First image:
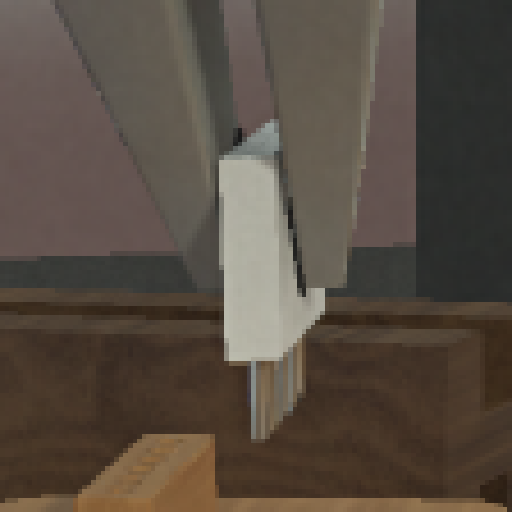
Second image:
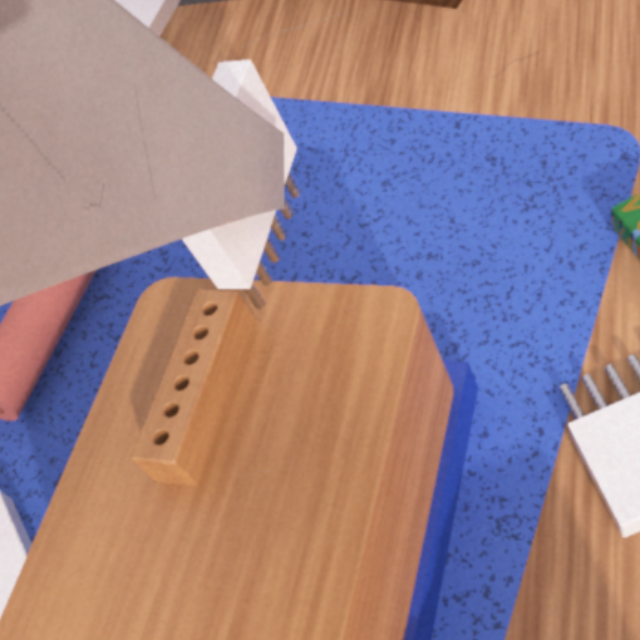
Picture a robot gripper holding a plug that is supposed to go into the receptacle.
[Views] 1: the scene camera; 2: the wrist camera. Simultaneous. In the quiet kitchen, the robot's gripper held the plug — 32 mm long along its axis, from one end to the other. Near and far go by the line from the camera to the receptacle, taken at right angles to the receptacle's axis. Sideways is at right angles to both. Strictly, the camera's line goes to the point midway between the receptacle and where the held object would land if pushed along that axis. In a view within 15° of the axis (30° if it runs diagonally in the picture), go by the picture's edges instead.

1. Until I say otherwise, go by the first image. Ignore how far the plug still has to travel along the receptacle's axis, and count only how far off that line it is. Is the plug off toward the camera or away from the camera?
away from the camera
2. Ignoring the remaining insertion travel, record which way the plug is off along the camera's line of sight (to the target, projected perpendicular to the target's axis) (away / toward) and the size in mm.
Away, 24.2 mm
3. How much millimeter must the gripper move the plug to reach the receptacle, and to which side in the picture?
14.7 mm to the left
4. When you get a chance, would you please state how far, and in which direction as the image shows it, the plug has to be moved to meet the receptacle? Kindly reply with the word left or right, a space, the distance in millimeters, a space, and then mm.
left 14.7 mm
